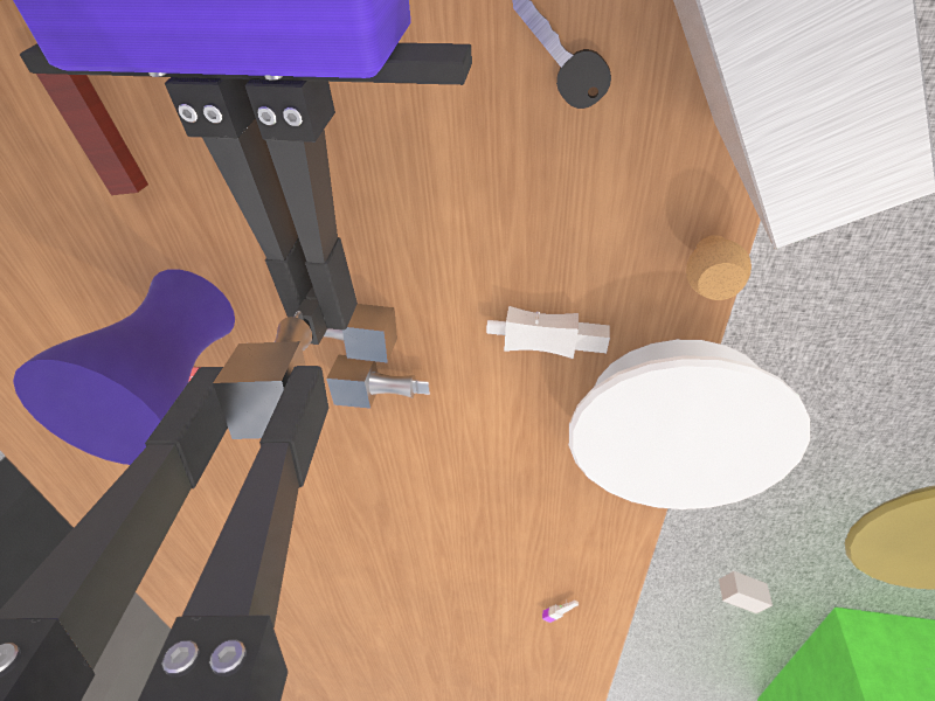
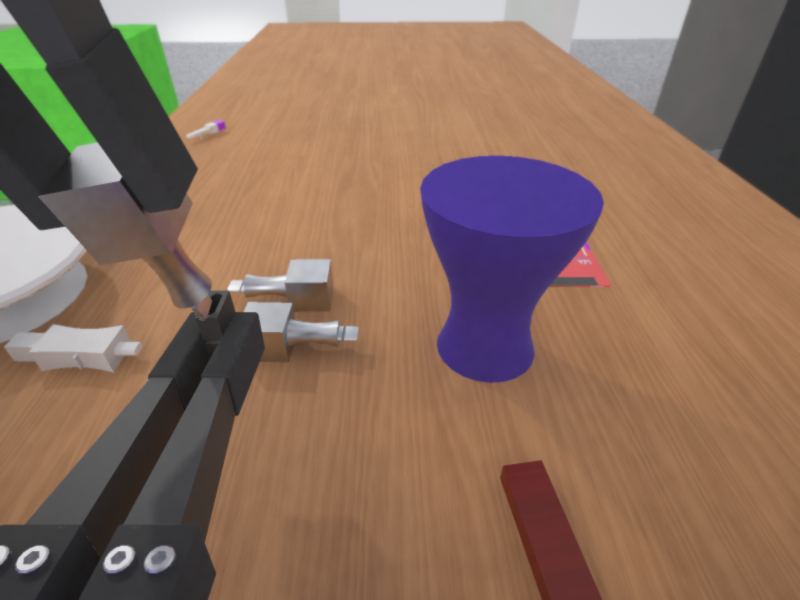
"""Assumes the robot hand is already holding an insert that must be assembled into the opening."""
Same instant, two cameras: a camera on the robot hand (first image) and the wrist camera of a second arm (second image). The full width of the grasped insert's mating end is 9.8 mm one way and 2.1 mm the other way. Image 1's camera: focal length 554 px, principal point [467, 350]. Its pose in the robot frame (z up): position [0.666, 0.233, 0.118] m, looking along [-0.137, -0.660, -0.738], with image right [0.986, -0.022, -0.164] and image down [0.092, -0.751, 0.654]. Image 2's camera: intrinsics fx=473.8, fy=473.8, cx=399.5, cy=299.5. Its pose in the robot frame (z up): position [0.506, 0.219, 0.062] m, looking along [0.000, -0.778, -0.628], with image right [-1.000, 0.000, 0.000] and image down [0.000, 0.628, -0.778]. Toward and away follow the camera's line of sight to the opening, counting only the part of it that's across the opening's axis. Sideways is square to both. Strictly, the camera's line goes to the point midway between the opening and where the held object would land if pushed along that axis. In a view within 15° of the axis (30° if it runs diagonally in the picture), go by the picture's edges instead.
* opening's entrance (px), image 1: [306, 329]
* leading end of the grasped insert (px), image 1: [301, 321]
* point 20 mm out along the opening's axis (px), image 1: [286, 363]
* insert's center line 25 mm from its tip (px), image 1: [283, 355]
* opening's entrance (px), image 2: [212, 303]
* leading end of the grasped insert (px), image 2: [206, 310]
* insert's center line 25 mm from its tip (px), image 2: [165, 255]
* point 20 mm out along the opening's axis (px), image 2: [197, 255]
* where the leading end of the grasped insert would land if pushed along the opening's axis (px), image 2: [207, 314]
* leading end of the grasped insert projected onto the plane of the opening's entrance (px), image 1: [303, 318]
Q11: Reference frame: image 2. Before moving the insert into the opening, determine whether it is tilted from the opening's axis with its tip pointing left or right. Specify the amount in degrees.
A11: right, 13°
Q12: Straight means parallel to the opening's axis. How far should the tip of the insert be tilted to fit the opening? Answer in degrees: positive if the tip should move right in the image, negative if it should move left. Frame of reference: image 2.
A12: -13°
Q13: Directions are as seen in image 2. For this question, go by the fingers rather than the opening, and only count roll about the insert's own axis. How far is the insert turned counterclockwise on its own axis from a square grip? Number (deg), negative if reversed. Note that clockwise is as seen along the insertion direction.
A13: 2
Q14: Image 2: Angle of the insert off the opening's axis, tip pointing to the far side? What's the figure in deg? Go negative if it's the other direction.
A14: 3
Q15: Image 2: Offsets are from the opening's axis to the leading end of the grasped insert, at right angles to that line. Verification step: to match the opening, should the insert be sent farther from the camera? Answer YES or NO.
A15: YES
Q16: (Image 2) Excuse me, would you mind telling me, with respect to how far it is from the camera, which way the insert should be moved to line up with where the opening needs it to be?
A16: Farther from the camera
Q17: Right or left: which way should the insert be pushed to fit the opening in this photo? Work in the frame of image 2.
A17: It should be pushed to the right.
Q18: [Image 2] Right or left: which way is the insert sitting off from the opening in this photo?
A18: left
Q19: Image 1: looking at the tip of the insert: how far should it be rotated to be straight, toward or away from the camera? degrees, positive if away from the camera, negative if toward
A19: -13°
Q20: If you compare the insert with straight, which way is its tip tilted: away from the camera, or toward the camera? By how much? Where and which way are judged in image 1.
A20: Away from the camera, 13 degrees
